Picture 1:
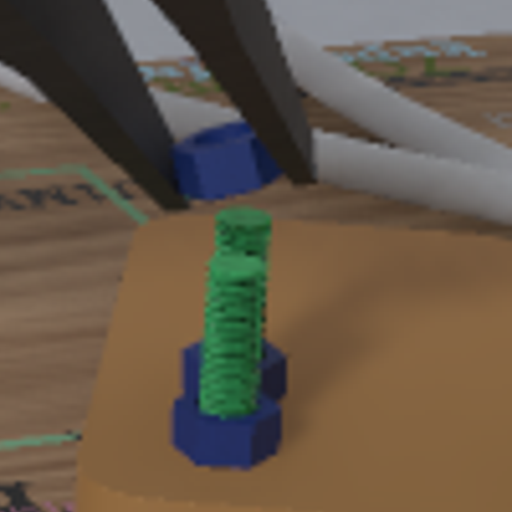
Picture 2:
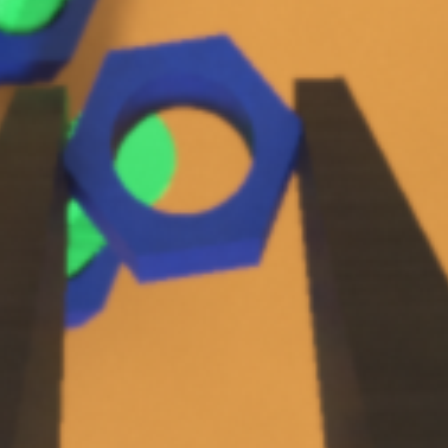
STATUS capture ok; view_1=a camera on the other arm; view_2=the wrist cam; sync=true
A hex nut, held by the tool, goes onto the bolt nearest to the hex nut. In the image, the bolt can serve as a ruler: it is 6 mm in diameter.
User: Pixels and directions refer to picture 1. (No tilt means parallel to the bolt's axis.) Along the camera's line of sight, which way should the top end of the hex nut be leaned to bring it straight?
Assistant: Toward the camera
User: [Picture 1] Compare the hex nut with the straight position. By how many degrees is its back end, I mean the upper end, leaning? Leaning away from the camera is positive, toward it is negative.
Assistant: +4°
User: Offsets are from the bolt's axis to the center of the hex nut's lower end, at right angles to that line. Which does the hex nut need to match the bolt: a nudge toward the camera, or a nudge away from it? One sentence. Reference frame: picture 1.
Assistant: It needs a nudge away from the camera.
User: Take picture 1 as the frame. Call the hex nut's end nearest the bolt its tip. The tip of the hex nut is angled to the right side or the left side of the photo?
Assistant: It is angled to the right side.
